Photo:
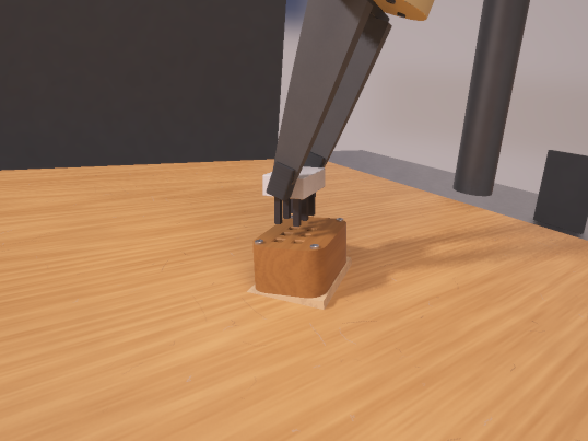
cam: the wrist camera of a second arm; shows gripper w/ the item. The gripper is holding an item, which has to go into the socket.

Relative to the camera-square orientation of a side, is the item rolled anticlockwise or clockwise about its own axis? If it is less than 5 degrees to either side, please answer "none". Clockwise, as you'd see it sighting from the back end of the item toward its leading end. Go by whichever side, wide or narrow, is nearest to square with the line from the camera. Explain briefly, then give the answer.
Across its leading end, its midline runs from [284, 217] to [307, 220]
Square to the camera, that would run from [283, 219] to [308, 218]
So it's rolled about 23° clockwise
=> clockwise
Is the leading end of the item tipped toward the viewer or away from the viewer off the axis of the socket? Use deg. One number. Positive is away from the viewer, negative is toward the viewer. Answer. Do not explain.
+1
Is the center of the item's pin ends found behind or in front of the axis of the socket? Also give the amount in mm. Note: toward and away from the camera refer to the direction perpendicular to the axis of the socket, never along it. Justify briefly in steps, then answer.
Leading end at [295, 219], socket at [295, 234]
Gap along the axis ≈ 9.1 mm
Pushed straight in, it lands at [296, 233]
Its miss has a component of 1.4 px away from the viewer
Scale that way ≈ 0.51 px/mm
Offset = 1.4 / 0.51 = 2.7 mm
=> 2.7 mm behind
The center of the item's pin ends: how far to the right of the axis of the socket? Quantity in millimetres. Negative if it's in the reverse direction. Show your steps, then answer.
Leading end at [295, 219], socket at [295, 234]
Gap along the axis ≈ 9.1 mm
Pushed straight in, it lands at [296, 233]
Its miss has a component of 0.7 px to the right
Scale that way ≈ 1.62 px/mm
Offset = 0.7 / 1.62 = 0.4 mm
=> +0.4
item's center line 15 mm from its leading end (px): [295, 195]
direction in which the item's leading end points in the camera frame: [-0.02, 0.98, 0.22]
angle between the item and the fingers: 19 degrees
